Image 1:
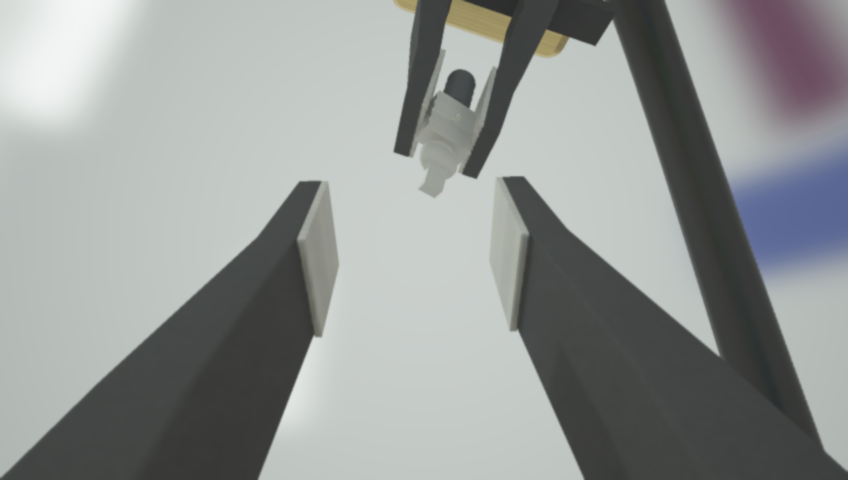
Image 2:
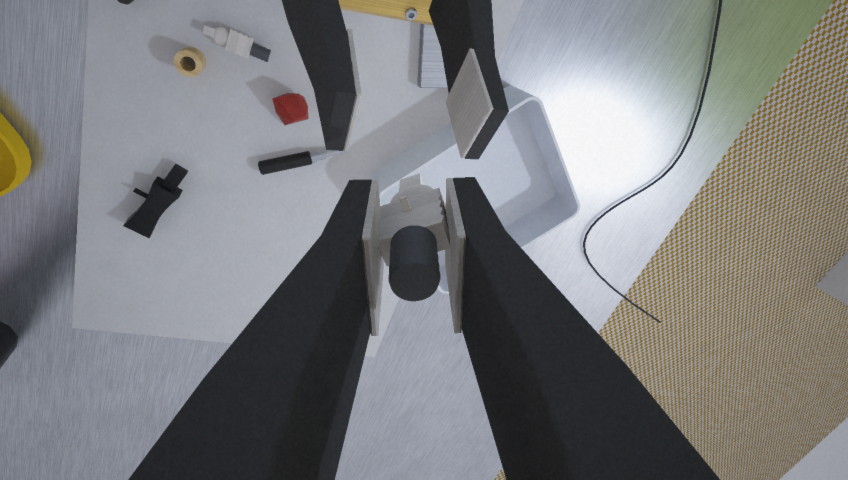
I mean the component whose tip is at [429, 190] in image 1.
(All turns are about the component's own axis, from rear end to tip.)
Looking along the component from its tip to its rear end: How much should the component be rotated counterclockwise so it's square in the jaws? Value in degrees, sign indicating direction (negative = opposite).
18
